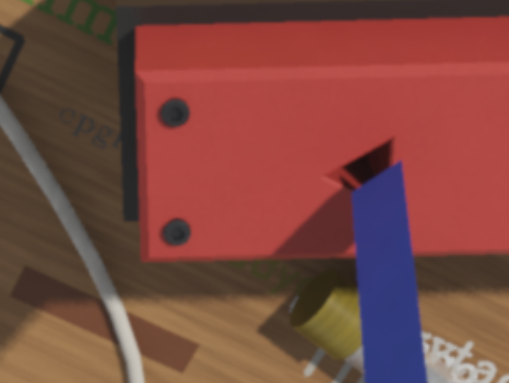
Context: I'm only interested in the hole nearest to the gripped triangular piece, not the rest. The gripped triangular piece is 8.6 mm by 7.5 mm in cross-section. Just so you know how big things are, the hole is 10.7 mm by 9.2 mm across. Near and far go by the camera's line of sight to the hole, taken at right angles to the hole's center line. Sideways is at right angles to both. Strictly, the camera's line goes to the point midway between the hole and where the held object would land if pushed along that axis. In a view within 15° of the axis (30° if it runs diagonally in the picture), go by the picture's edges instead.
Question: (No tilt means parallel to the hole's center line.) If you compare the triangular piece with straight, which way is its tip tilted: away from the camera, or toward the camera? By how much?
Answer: Toward the camera, 11 degrees
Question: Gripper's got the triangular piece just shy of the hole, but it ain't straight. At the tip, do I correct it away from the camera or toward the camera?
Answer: Away
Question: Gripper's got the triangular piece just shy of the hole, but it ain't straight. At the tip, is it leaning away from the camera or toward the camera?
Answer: Toward
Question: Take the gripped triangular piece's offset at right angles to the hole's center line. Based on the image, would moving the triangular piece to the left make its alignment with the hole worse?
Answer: No
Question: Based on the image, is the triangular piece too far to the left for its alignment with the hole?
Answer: No
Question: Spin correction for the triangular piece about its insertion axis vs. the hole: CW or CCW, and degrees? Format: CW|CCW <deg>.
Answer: CW 11
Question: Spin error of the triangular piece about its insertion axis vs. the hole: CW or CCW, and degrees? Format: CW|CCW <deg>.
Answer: CCW 11
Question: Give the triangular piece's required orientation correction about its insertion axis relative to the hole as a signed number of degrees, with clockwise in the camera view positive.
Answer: 11°
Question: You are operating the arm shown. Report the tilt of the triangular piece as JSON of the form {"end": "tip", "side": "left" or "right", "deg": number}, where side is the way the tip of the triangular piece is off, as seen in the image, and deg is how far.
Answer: {"end": "tip", "side": "right", "deg": 9}
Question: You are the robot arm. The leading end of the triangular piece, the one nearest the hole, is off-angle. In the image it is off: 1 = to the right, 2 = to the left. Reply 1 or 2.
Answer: 1
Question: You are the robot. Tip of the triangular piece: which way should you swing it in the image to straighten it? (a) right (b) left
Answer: b
